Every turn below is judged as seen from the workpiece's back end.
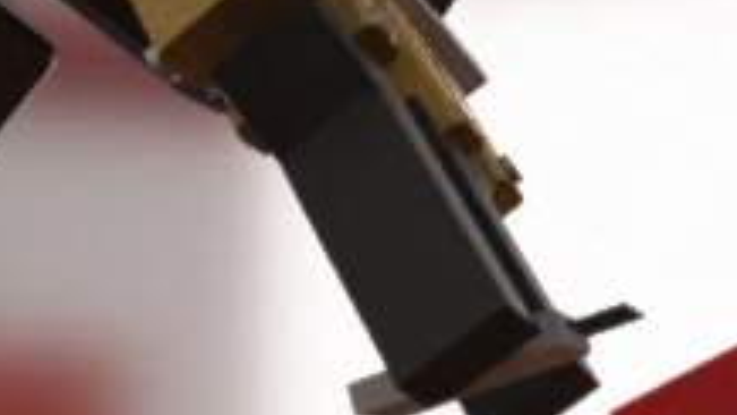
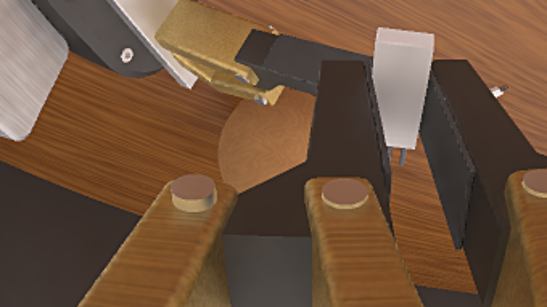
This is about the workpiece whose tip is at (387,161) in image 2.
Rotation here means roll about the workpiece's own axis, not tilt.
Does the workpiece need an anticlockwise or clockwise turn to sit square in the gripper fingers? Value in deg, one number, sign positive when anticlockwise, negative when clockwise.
11
